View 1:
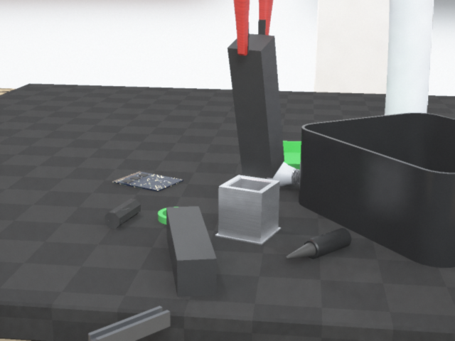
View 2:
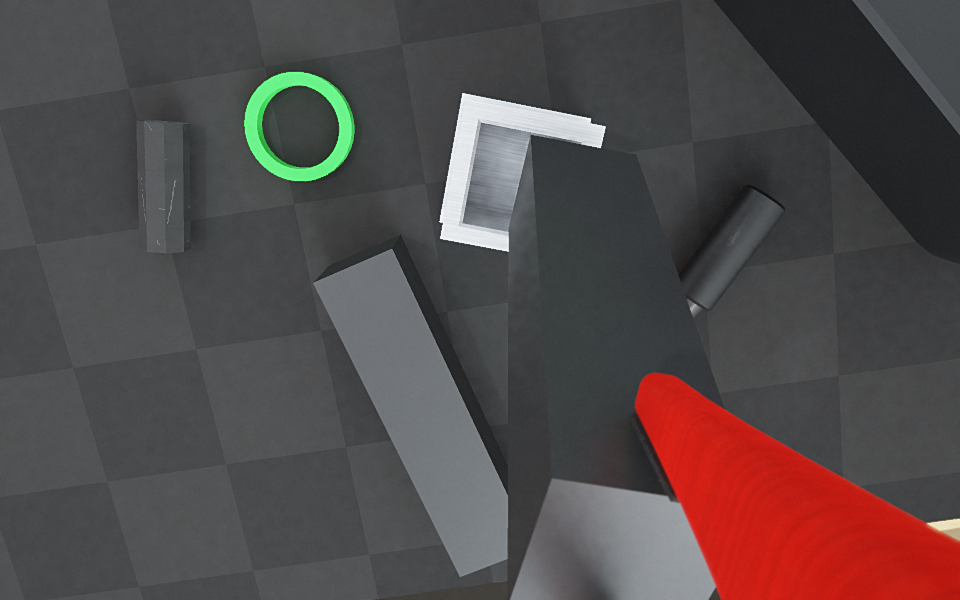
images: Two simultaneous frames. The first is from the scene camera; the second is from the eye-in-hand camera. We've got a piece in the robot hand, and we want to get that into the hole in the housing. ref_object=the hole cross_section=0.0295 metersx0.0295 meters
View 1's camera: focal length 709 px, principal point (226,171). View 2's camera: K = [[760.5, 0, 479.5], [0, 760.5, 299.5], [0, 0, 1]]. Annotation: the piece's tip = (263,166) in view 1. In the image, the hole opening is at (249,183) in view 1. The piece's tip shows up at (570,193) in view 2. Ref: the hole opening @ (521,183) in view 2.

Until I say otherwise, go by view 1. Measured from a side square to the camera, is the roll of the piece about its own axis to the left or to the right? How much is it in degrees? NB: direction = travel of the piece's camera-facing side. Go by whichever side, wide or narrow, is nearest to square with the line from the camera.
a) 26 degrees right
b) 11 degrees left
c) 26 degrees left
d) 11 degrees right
c

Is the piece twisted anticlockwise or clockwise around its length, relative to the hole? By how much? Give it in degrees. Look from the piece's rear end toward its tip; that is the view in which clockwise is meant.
0 degrees

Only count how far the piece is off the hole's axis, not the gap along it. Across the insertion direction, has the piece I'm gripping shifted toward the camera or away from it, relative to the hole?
It has shifted toward the camera.

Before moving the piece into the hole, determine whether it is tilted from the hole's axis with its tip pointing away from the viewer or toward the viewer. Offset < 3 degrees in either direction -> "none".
away

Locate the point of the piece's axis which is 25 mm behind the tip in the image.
(261,142)

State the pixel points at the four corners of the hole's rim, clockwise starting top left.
(227,185), (241,177), (271,181), (258,190)

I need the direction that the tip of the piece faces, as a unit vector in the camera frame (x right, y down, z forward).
[0.11, 0.82, 0.56]

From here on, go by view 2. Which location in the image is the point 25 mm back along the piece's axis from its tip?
(577,238)

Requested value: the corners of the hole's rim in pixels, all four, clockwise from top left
(481,122), (582,142), (560,242), (462,223)

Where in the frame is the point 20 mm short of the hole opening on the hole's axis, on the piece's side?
(525,190)

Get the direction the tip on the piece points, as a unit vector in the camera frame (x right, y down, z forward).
[0.03, -0.56, 0.83]

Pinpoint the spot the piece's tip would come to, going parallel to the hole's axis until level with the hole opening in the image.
(563,187)

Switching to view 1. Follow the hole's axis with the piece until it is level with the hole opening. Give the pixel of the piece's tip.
(263,185)

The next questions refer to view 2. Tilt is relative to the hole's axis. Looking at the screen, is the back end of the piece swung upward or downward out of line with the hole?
downward

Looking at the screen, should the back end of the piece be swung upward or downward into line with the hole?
upward

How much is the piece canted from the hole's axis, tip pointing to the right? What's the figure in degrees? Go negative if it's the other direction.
2

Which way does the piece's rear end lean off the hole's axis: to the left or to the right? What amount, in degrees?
2 degrees left
